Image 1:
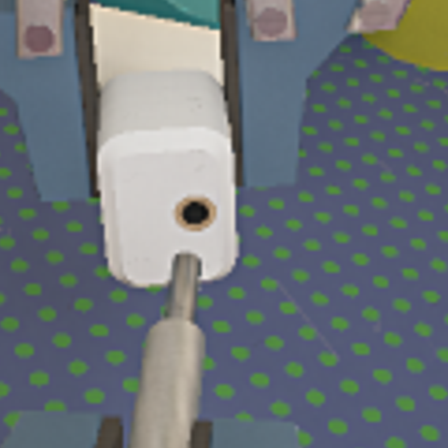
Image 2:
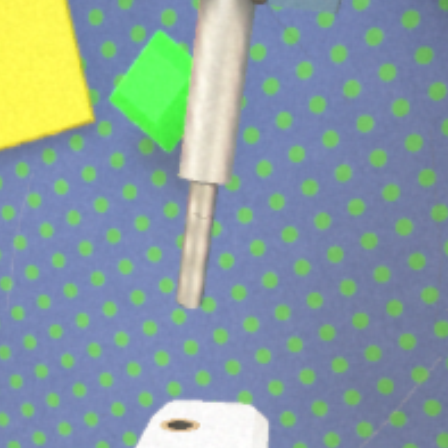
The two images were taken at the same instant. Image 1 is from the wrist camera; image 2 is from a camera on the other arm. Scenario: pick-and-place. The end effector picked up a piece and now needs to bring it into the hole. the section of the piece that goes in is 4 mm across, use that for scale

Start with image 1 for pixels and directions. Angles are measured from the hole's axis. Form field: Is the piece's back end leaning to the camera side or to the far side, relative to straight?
The back end leans 5° to the camera side.
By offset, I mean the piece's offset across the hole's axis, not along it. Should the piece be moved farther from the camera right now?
Yes
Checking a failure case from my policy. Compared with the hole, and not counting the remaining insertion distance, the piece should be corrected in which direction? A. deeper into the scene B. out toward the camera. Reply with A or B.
A
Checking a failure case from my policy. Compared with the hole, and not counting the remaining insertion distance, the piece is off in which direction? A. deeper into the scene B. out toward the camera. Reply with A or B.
B
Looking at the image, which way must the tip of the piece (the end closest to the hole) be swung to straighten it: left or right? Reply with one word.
left
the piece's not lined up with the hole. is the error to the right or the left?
to the left
